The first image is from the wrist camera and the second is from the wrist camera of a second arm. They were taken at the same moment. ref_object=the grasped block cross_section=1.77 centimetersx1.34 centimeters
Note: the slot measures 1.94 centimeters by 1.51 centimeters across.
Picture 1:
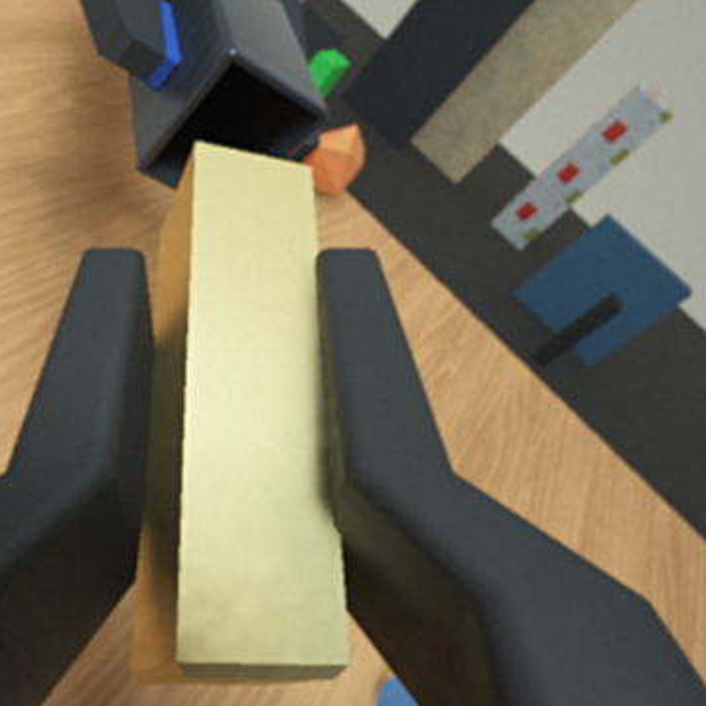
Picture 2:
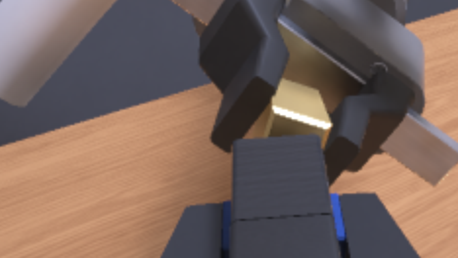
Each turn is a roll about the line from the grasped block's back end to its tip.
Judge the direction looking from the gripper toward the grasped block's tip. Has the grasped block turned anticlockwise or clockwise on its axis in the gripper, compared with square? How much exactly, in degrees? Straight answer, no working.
clockwise, 18 degrees

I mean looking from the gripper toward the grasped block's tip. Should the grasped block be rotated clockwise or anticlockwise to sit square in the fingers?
anticlockwise

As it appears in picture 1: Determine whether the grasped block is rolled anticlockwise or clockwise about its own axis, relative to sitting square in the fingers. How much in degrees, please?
clockwise, 18 degrees
